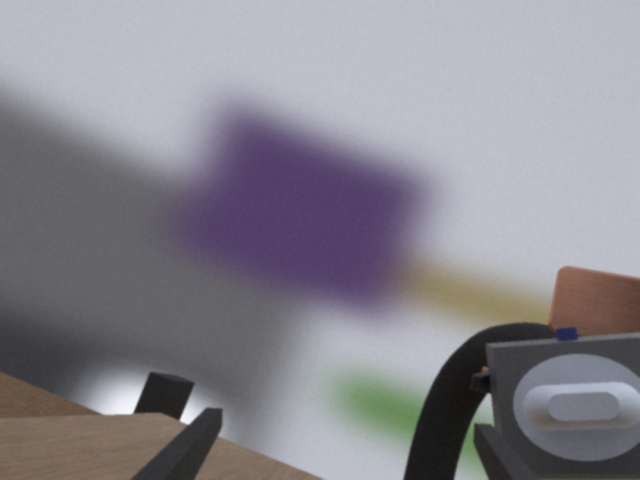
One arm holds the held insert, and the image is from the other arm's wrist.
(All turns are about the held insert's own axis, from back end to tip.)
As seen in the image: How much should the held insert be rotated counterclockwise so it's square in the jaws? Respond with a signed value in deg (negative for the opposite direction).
-15.2

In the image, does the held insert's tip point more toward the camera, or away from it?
Toward

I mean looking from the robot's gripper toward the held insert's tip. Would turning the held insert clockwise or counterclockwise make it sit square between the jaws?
Counterclockwise
